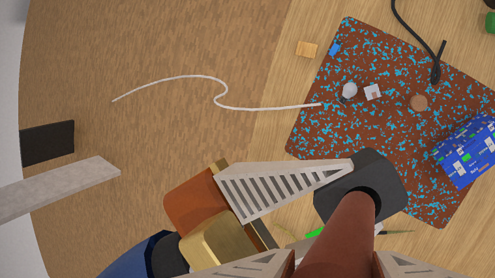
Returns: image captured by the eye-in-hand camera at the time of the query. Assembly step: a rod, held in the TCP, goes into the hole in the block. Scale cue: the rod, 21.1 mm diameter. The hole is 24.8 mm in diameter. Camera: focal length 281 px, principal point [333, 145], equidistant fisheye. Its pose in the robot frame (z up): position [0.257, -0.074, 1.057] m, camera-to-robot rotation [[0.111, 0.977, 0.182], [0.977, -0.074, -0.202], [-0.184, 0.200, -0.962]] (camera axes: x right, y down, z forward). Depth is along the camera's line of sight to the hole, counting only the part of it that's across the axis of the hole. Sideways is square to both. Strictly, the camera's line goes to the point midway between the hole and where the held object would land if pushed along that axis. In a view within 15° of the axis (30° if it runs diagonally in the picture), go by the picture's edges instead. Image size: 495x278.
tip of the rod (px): [357, 208]
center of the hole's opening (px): [361, 205]
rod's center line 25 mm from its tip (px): [353, 219]
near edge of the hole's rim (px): [354, 187]
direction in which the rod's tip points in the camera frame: [0.15, 0.00, 0.99]
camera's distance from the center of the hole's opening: 16.9 cm
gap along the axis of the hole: 2 mm
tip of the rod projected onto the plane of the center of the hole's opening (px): [356, 207]
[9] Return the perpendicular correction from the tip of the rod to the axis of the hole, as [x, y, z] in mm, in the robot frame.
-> [-0.4, 2.6, -0.6]
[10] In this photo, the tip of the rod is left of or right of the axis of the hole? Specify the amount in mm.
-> 3 mm left
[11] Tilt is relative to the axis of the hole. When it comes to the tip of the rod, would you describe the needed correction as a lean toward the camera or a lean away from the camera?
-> Toward
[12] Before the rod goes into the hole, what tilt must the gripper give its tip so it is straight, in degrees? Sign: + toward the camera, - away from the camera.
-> +10°
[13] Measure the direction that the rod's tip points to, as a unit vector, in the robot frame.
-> [0.19, -0.05, -0.98]
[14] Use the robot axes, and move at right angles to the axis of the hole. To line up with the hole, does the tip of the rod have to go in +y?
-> yes
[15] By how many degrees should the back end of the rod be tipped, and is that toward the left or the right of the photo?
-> 8°, toward the right.
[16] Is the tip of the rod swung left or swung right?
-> It's swung right.
